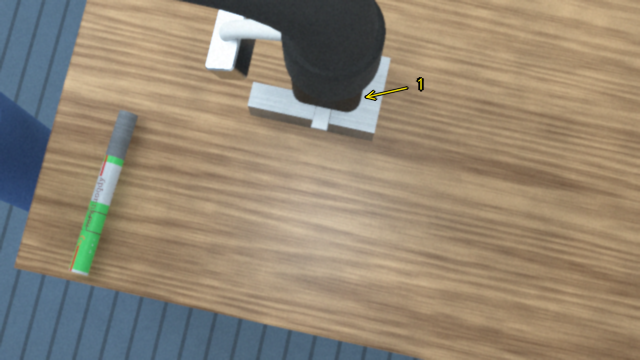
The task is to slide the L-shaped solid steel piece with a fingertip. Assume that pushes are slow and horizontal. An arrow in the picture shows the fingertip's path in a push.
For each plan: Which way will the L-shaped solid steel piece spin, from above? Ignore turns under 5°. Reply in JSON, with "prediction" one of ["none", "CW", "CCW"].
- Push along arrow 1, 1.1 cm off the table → {"prediction": "none"}
